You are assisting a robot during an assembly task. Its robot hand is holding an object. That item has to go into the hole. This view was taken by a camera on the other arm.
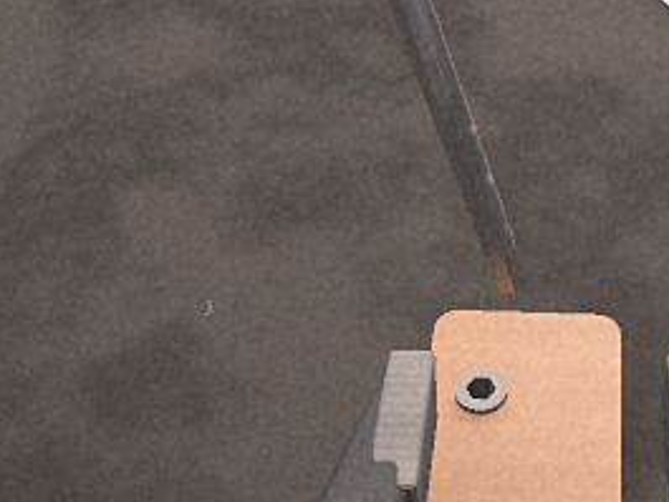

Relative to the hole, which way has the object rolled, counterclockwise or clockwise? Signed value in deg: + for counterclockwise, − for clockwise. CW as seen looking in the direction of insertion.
-12
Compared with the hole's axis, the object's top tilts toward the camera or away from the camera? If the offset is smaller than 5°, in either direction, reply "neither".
neither
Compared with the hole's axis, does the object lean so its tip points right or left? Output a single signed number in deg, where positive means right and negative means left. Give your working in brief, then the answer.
Tip at (512, 283)
50 mm back along its center line: (432, 63)
If it were straight, that would be at (507, 60)
The difference has a component of 74.9 px left
At about 6.74 px/mm, that's 74.9 / 6.74 = 11.1 mm
Its top leans asin(11.1 / 50) = 13° that way, so its tip points right
So: 13
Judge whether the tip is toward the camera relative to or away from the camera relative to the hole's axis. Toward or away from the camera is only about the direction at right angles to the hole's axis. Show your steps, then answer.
Tip at (512, 283), hole at (481, 388)
Gap along the axis ≈ 36.2 mm
Pushed straight in, it lands at (514, 400)
Its miss has a component of 14.1 px toward the camera
Scale that way ≈ 3.91 px/mm
Offset = 14.1 / 3.91 = 3.6 mm
So: Toward
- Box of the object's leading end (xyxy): [497, 272, 527, 294]
